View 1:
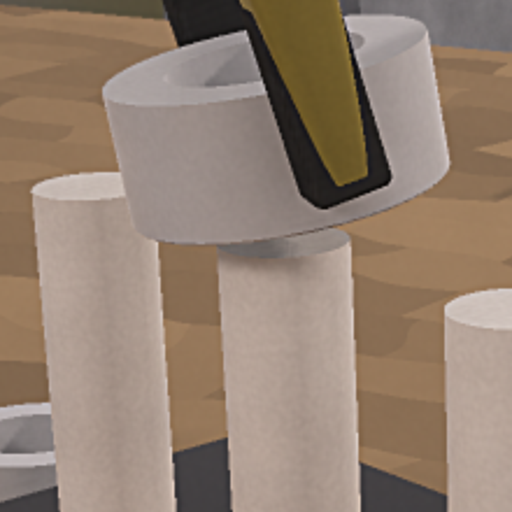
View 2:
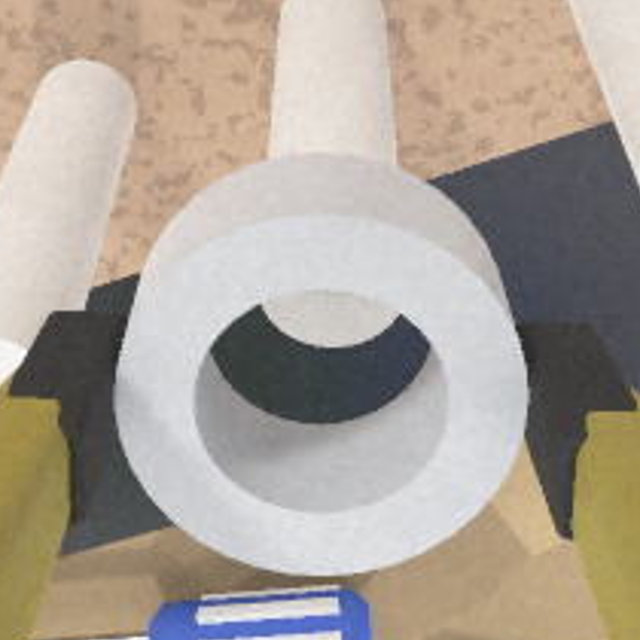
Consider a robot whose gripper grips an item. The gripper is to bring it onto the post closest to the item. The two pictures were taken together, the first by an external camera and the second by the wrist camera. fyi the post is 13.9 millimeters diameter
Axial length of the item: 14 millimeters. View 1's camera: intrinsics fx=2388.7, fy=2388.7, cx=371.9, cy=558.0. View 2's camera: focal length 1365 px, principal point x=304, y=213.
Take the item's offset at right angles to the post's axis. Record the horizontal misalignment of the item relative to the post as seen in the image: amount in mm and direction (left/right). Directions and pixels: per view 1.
1.0 mm right
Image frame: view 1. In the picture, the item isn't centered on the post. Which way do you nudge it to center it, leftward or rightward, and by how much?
Leftward, 1.0 mm
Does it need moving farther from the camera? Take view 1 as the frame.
Yes.
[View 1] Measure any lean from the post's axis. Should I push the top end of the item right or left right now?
Right
